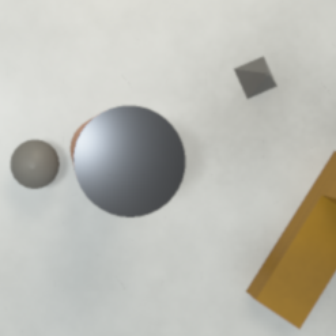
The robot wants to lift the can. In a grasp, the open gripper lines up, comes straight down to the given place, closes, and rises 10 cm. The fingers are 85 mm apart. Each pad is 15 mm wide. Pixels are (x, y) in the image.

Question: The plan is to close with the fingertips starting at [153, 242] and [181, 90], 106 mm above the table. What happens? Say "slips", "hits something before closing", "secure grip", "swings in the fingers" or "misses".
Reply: slips
